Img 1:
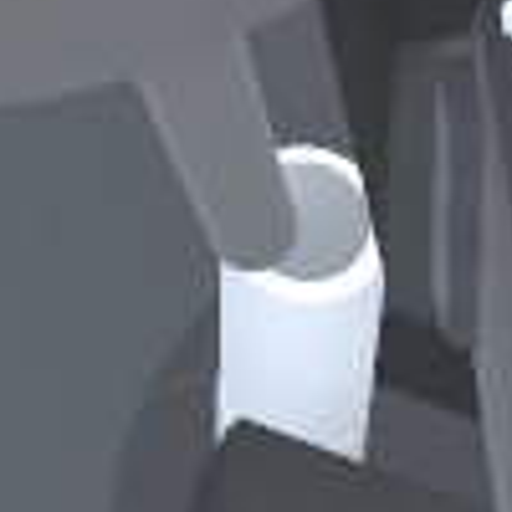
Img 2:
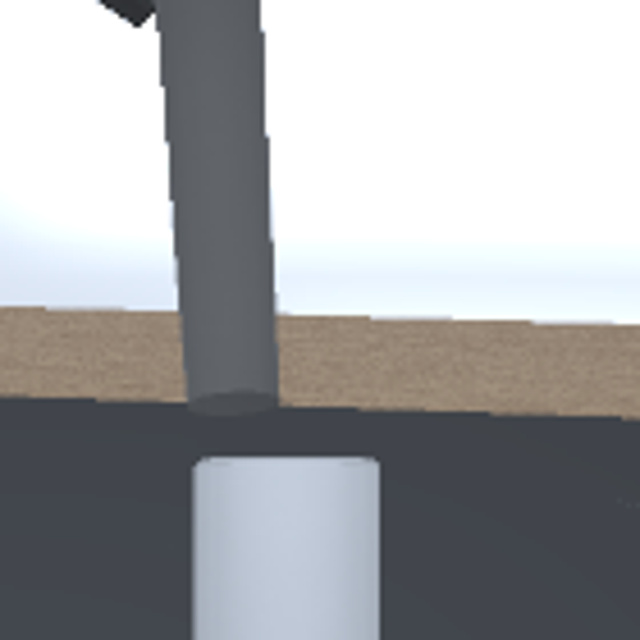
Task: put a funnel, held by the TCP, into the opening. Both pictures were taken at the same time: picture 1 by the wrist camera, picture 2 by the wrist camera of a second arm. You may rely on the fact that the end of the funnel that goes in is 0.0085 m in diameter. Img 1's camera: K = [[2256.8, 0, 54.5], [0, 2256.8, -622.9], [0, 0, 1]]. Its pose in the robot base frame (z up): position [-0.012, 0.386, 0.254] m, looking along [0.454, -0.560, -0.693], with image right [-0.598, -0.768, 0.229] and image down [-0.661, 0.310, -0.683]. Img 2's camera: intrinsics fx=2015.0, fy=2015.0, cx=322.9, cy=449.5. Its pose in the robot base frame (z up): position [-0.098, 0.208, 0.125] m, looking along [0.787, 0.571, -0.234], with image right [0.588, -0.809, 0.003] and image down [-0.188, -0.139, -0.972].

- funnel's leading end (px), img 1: (253, 228)
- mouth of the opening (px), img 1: (306, 219)
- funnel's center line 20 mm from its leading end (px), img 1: (203, 93)
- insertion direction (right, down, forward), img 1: [0.04, 0.75, 0.66]
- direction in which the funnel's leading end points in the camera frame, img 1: [0.24, 0.72, 0.65]
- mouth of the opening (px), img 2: (287, 459)
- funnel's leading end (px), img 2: (233, 403)
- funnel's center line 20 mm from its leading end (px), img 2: (217, 146)
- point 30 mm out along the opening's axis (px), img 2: (287, 41)
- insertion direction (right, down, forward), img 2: [0.00, 1.00, -0.04]
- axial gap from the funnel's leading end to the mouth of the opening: 4.2 mm
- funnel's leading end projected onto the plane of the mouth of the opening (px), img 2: (233, 461)
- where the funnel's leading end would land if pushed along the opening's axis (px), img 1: (252, 256)

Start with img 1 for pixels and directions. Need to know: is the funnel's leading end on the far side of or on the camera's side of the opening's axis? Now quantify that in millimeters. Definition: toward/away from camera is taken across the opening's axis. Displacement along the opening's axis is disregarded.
3.4 mm to the camera's side

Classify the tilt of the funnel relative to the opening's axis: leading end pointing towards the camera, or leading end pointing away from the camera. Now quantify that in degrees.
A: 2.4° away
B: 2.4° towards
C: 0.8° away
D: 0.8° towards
A

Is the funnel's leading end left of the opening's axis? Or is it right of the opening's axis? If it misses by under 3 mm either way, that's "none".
left

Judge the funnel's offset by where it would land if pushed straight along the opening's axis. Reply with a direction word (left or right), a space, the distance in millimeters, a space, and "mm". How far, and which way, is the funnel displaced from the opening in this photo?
left 4.0 mm

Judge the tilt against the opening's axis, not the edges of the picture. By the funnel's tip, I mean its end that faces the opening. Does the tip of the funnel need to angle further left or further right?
Further left

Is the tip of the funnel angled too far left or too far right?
Too far right

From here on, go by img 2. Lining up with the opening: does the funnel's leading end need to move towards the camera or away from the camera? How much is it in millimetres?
3.5 mm towards

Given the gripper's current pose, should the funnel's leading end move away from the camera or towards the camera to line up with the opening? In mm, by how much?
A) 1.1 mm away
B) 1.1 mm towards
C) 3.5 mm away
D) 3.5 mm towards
D

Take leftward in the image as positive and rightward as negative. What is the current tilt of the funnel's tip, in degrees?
-3.7°

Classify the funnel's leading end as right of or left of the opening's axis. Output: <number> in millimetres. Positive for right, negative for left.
-3.9
